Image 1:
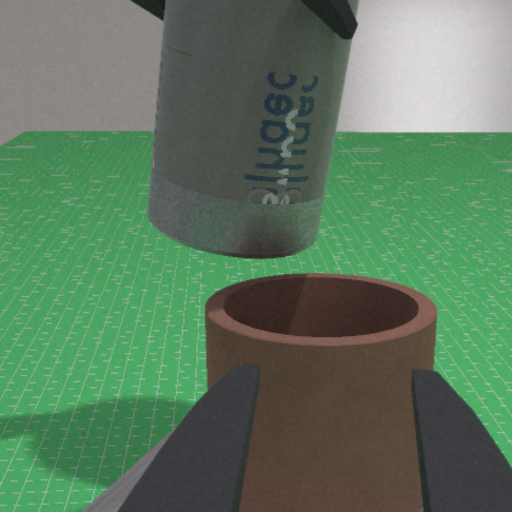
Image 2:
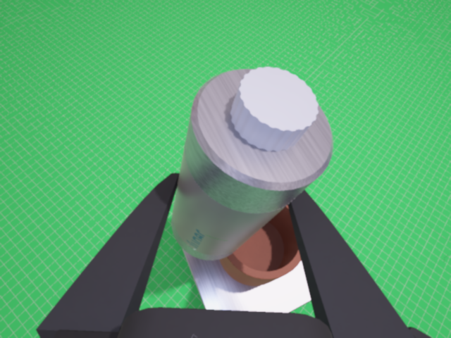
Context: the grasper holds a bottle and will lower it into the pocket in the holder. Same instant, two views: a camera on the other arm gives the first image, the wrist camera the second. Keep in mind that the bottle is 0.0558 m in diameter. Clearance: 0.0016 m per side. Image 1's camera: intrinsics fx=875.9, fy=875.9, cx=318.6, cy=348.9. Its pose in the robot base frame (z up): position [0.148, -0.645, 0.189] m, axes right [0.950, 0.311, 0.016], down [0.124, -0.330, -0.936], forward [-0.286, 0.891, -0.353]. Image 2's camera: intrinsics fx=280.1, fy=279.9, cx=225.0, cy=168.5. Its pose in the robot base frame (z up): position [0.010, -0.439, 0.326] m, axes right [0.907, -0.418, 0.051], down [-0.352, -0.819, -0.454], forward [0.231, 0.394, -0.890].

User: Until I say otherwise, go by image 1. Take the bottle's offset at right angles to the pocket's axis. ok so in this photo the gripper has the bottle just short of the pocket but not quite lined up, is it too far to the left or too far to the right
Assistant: too far to the left
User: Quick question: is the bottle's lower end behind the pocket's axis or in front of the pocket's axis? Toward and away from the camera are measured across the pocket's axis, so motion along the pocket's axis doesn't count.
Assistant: Behind
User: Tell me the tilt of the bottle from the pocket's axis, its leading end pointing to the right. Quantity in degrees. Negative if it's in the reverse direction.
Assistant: -8.5
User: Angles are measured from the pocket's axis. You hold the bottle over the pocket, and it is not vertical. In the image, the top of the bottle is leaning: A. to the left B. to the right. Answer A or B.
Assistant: B
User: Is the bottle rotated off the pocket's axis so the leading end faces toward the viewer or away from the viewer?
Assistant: Away
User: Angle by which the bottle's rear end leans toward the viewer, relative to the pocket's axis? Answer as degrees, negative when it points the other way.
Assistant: 5.8
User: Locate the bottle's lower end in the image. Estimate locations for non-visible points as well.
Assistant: (232, 228)
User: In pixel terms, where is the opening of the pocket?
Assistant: (321, 304)
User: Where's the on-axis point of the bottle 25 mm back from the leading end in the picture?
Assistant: (242, 154)
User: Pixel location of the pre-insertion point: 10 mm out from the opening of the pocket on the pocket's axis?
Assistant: (321, 272)
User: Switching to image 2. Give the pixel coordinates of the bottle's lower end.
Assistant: (209, 221)
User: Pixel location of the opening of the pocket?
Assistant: (263, 232)
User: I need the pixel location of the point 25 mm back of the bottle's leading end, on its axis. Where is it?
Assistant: (216, 210)
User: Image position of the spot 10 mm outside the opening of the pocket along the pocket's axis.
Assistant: (265, 228)
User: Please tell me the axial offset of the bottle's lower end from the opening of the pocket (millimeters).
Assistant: 15.4 mm
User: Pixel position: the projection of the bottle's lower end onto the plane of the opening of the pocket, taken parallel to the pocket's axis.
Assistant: (209, 227)
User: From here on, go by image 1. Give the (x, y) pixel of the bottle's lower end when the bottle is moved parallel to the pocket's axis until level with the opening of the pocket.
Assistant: (233, 274)
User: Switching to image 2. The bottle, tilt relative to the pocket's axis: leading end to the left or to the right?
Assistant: Left
